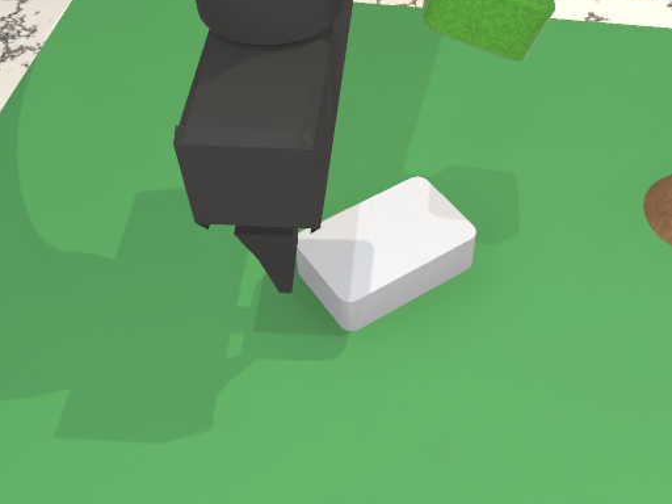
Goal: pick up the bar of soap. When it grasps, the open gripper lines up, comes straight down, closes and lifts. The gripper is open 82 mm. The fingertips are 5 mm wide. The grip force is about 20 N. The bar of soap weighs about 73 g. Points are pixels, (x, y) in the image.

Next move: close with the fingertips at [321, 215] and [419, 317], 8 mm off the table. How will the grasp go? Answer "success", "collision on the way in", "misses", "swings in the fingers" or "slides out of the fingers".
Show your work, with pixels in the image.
Way in: clear.
The fingers overlap it by 15 mm from their tips.
Width at the pads: 50 mm
Once gripped, the pads press on it head-on.
Weight: about 73 g
Center of mass: [385, 250], 11 mm horizontally from the middle of where it's gripped
The pads can hold that.
Answer: success
